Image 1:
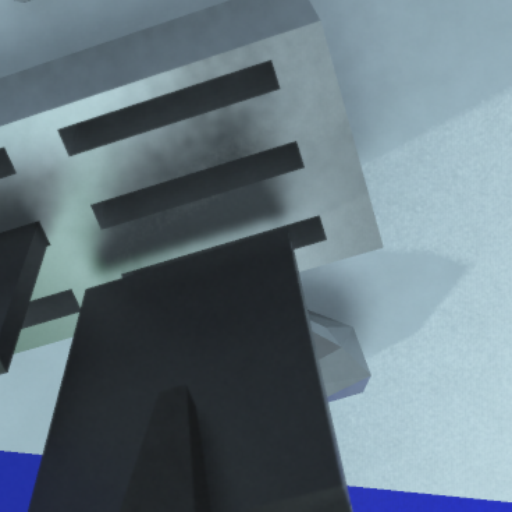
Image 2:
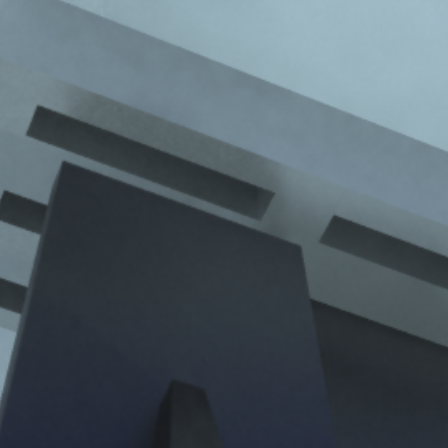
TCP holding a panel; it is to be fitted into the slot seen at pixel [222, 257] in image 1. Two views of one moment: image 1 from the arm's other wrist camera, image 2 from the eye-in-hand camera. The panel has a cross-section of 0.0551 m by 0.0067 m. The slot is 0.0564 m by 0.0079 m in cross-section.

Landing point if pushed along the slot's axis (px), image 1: (188, 251)
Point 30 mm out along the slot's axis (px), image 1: (227, 321)
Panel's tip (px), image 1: (188, 269)
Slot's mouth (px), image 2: (152, 164)
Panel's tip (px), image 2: (178, 215)

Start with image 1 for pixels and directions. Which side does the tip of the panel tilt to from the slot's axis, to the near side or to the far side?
Far side
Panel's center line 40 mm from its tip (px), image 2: (175, 336)
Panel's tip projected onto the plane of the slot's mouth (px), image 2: (178, 194)
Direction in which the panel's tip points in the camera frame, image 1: [0.01, -0.38, 0.93]
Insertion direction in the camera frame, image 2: [0.00, -0.42, 0.91]

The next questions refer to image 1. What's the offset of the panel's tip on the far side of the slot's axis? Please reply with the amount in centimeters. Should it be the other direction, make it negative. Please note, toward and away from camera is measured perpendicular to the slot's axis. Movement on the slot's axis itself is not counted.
-0.22

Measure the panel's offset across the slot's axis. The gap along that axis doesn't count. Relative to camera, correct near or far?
Far
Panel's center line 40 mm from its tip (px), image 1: (185, 359)

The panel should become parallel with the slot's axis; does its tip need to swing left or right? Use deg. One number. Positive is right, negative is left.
-1

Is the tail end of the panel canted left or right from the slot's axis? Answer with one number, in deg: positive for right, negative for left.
-1
